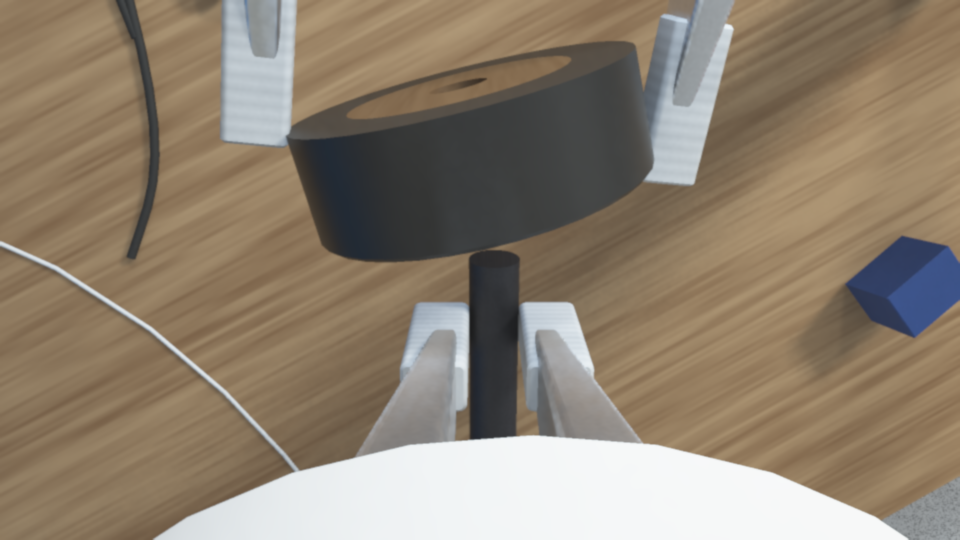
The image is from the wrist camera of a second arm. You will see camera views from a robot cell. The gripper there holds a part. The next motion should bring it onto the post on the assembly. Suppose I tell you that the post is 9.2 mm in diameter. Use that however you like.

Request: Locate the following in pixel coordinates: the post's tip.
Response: (494, 258)

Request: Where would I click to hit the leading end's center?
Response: (485, 196)

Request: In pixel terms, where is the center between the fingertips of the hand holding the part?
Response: (469, 159)

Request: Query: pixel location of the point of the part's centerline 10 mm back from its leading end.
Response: (471, 139)

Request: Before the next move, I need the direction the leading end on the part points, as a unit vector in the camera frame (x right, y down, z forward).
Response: [0.23, 0.91, 0.34]

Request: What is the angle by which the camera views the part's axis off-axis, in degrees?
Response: 75

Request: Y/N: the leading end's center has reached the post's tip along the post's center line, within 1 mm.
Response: No

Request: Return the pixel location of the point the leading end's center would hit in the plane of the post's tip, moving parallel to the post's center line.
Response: (484, 263)

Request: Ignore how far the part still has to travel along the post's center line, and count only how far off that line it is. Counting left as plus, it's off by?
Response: 2 mm

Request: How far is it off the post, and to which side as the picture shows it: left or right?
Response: 2 mm to the left

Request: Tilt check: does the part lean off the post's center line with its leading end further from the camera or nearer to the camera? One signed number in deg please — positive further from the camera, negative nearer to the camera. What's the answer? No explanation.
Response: -1

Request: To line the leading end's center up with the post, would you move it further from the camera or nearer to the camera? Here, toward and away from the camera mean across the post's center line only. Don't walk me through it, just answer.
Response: Further

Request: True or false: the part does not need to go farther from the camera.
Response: False
